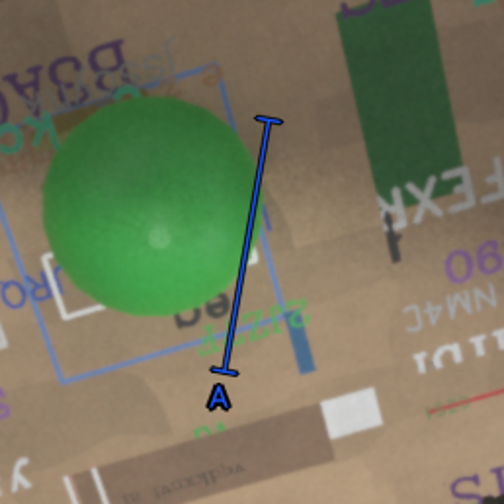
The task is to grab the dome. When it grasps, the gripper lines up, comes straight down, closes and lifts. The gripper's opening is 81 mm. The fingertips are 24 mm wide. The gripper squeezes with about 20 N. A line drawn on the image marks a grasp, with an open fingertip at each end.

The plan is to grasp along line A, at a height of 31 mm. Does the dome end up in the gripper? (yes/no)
no
